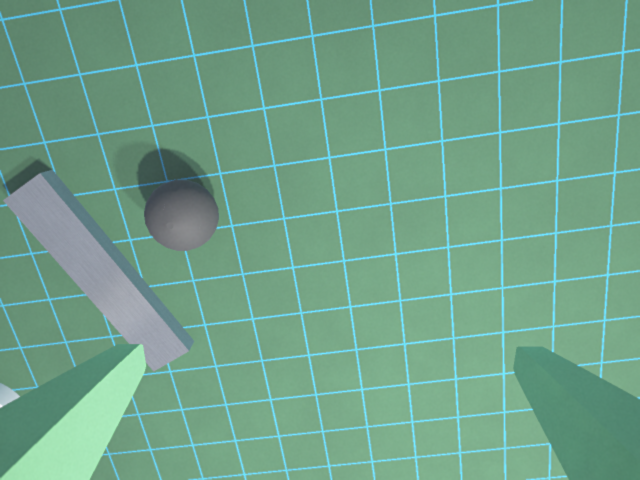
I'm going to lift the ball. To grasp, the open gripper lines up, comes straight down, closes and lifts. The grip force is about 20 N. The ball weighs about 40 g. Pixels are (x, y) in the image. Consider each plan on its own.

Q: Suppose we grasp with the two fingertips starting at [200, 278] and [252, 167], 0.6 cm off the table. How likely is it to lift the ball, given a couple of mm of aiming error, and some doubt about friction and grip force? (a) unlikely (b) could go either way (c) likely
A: a

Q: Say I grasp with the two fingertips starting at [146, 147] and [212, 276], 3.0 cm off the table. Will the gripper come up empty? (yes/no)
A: no

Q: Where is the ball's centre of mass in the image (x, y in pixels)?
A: [182, 215]

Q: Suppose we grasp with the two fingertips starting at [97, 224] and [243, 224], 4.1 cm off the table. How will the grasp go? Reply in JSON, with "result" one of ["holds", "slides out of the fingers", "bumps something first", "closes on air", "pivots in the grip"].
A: {"result": "slides out of the fingers"}

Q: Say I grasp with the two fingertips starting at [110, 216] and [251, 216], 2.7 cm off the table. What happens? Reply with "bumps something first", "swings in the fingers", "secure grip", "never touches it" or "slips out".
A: secure grip
